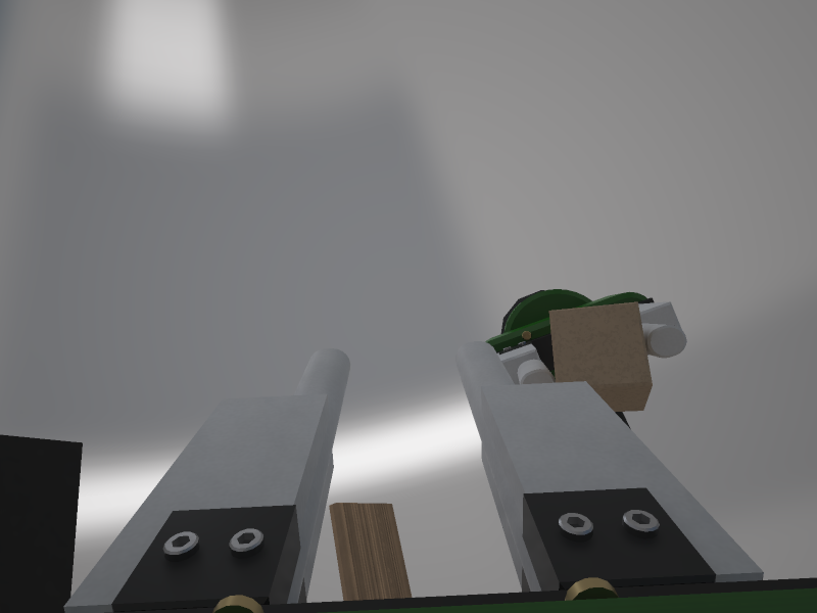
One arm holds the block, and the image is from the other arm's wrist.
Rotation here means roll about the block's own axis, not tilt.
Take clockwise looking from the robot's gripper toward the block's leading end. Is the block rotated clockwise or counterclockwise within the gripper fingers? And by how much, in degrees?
counterclockwise, 16°

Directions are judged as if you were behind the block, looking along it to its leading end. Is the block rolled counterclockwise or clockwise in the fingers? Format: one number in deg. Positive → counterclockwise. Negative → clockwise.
16

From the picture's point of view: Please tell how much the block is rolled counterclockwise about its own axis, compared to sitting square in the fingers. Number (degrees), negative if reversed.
-16
